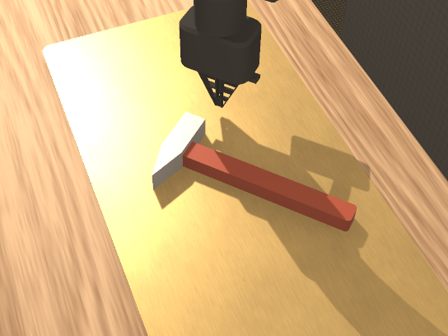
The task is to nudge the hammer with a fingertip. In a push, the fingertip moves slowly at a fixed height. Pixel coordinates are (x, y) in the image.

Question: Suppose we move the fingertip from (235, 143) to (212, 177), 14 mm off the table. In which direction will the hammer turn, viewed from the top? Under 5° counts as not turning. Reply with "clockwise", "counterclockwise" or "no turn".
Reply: clockwise
